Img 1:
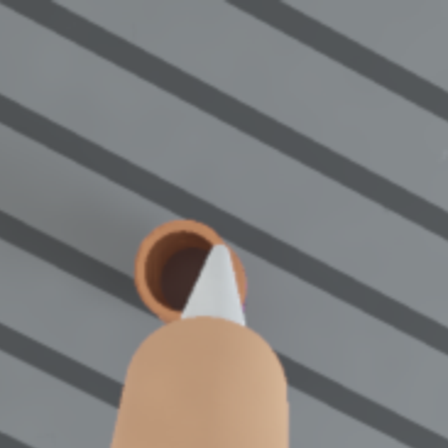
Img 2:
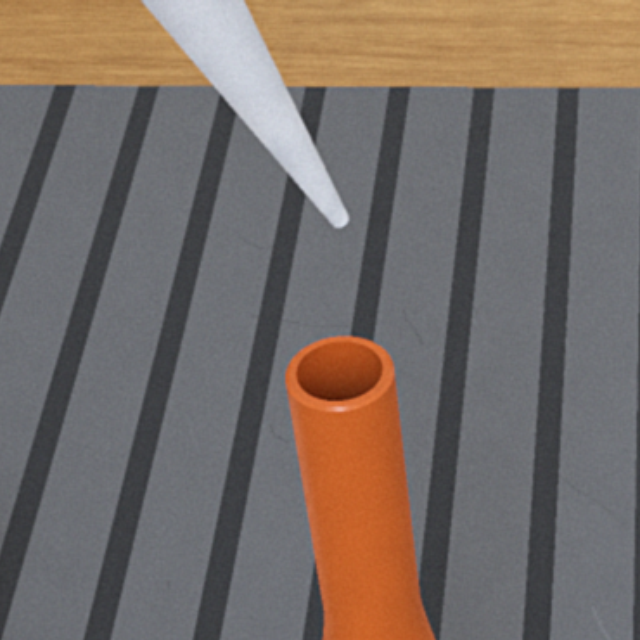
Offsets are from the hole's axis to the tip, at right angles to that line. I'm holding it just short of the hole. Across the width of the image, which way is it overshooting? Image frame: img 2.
To the right.
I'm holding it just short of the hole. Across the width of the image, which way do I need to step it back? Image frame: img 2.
To the left.
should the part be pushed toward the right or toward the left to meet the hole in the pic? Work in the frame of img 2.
toward the left
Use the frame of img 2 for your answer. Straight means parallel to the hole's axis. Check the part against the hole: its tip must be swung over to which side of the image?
Left
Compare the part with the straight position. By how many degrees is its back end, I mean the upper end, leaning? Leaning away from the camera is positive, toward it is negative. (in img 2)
-4.2°
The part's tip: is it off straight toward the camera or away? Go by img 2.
Away, by 4.2°.
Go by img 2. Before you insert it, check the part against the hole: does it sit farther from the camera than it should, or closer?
Closer
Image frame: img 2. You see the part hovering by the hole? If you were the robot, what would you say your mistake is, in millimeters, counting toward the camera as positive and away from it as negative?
+5 mm
